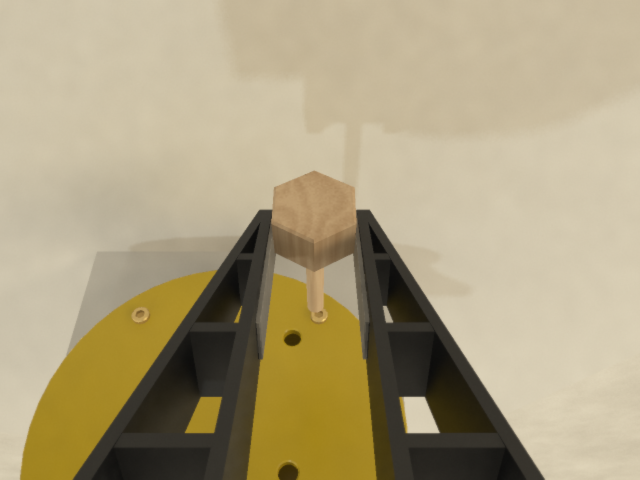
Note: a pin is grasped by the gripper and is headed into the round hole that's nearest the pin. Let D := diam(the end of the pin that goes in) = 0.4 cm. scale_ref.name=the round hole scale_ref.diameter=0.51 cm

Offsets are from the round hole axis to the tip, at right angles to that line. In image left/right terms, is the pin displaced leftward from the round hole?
No
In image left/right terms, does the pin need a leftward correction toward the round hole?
Yes
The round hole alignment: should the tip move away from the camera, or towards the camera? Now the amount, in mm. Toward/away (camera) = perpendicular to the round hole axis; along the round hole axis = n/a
away, 3.3 mm
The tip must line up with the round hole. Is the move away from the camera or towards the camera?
away
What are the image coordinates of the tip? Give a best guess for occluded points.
(315, 306)
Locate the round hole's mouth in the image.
(292, 337)
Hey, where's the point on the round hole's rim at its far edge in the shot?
(292, 329)
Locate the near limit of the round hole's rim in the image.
(292, 345)
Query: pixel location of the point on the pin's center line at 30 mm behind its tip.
(314, 234)
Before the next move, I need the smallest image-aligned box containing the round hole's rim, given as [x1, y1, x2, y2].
[283, 329, 301, 345]
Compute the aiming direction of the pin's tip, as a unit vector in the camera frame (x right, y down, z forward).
[0.00, 0.60, 0.80]
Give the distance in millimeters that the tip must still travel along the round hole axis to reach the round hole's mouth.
22.5 mm
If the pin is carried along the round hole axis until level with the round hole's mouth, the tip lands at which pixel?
(316, 346)
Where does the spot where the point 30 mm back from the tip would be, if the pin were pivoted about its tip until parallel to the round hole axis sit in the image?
(314, 234)
